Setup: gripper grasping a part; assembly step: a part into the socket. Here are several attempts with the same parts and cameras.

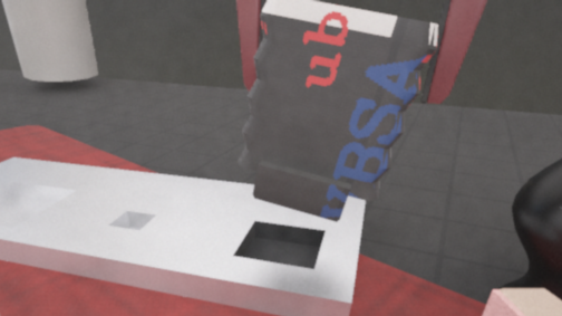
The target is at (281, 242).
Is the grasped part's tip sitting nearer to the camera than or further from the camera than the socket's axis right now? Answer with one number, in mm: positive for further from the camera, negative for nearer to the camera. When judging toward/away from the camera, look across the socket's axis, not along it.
0.0

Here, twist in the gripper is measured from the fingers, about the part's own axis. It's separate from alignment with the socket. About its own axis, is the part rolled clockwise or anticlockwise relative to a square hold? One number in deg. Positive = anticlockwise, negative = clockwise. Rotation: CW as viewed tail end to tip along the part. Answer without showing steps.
10

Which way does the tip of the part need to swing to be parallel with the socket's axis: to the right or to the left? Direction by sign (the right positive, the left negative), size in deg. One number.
9

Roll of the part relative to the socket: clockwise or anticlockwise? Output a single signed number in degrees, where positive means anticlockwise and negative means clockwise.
-1
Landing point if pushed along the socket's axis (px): (298, 243)

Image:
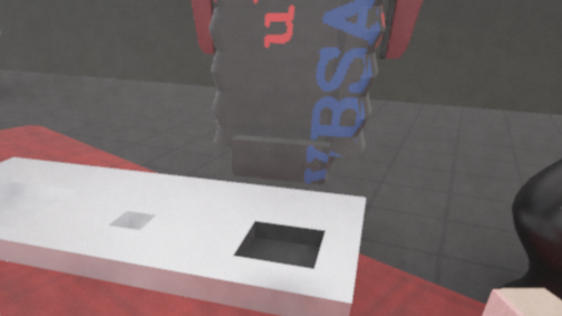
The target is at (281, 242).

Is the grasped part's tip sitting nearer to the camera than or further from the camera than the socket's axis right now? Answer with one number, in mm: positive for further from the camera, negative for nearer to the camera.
0.0

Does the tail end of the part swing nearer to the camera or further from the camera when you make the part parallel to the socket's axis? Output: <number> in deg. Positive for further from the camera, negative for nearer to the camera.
0

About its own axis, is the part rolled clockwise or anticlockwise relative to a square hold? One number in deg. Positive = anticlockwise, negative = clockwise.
0

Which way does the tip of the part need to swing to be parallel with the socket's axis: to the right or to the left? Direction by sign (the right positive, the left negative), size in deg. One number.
0

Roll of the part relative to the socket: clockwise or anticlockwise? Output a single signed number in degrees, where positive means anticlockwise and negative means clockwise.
0
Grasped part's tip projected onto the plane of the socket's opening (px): (281, 242)

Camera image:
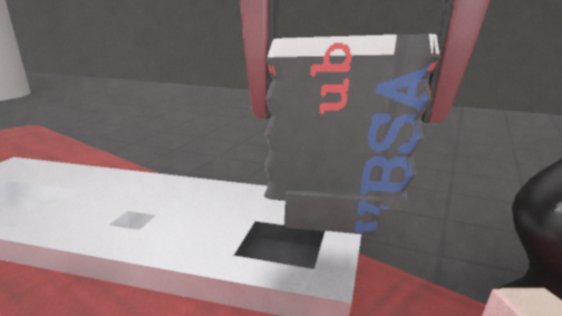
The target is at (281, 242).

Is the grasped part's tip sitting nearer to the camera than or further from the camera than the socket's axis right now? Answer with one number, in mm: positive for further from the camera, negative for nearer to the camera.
-0.3

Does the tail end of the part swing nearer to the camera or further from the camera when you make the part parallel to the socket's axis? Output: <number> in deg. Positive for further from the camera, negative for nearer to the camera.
-7

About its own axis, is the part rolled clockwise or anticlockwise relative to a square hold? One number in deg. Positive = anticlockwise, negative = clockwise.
1

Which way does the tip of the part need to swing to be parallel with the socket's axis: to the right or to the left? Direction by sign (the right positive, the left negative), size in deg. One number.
-1

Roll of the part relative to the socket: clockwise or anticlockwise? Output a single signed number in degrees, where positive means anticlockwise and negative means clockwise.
1
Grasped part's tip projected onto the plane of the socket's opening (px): (327, 247)

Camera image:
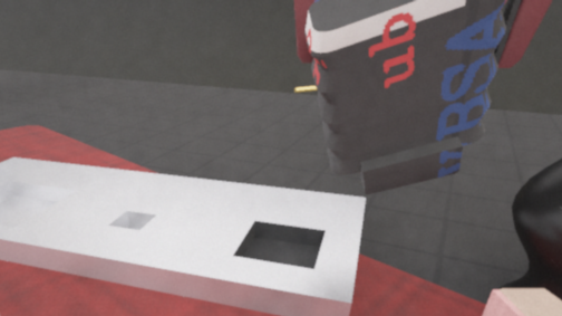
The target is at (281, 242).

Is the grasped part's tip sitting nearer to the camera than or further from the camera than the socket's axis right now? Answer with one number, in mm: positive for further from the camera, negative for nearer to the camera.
15.3

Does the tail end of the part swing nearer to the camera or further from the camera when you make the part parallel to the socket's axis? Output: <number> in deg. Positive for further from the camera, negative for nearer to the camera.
25

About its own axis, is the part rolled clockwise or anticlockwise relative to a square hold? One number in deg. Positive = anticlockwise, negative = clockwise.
15

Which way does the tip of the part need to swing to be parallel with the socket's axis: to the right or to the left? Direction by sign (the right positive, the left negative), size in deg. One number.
-13

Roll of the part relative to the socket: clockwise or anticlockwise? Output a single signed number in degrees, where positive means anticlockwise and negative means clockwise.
15
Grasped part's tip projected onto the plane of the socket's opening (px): (382, 232)

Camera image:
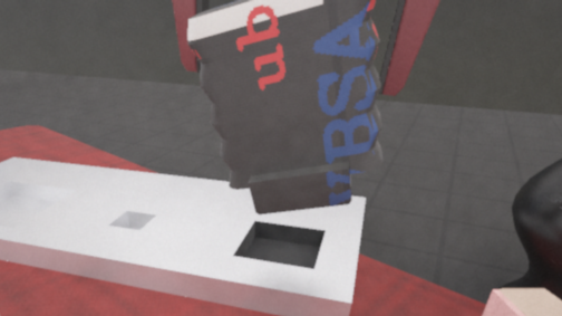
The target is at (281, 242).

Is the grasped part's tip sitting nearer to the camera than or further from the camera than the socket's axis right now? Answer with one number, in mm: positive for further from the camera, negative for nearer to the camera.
-4.5

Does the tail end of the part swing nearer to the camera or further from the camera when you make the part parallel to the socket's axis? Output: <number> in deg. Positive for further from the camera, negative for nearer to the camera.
5

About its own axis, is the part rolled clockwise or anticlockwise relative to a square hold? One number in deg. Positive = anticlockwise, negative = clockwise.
6

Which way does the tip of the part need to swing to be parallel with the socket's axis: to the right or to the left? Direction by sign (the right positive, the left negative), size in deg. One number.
-13

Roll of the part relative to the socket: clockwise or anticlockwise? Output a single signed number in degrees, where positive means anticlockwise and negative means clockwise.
5
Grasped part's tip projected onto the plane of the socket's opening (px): (299, 251)

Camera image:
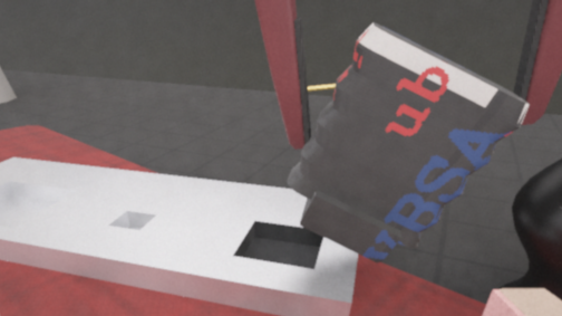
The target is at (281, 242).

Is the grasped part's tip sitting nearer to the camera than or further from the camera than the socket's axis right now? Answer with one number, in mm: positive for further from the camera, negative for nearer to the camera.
-2.6

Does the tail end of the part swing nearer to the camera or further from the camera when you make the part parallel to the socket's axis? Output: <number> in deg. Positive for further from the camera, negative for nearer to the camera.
3

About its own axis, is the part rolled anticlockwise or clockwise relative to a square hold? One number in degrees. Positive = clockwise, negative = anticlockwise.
1

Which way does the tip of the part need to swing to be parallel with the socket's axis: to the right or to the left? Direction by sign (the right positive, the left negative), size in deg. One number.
22

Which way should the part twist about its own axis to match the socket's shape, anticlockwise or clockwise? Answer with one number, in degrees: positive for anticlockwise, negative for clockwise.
-3
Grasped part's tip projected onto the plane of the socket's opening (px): (336, 252)

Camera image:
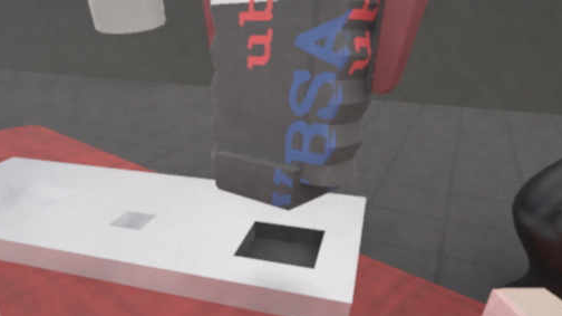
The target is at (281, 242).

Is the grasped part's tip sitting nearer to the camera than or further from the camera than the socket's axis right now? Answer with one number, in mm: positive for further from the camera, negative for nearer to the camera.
-6.6

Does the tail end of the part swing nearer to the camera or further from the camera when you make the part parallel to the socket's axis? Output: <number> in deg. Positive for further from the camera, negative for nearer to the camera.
-5

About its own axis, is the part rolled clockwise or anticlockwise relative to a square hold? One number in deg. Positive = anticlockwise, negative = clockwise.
0

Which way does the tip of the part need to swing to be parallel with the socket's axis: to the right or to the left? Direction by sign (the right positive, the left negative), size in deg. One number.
1

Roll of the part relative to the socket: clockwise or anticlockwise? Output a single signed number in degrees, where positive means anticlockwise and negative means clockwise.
-23
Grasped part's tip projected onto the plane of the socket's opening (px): (274, 253)

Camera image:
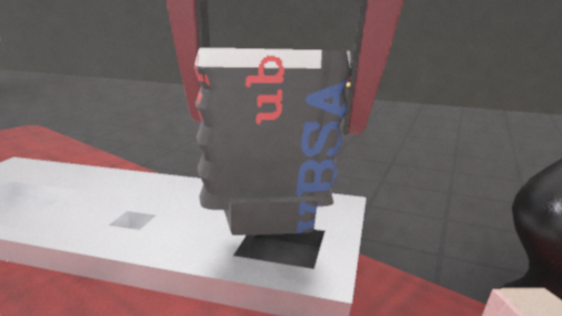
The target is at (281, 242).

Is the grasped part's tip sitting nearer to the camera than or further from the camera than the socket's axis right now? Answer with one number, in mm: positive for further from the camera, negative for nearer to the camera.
1.0

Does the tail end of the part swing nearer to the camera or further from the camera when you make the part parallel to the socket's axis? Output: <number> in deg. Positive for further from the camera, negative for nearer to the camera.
-5

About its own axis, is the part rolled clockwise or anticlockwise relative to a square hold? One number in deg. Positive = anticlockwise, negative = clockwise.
26

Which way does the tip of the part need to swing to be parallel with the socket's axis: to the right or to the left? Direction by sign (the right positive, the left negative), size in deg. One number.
1

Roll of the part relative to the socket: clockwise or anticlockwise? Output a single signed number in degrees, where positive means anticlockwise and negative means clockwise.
26
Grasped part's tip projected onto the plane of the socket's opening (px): (263, 240)
